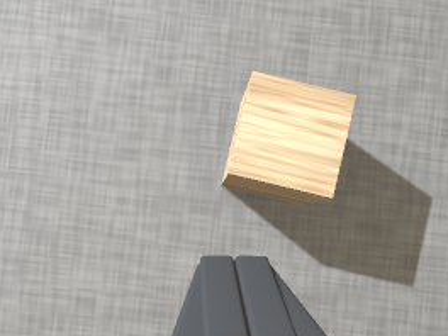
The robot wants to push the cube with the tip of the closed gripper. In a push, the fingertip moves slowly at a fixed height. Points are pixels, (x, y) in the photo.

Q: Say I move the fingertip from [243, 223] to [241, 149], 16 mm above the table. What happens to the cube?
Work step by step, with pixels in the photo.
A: In the photo, it goes mostly up.
The center of mass is at [281, 145].
The push's line passes left of the center of mass.
Pushing up, left of the center of mass, turns it clockwise.
Answer: It slides, and turns clockwise by about 30° (seen from above).
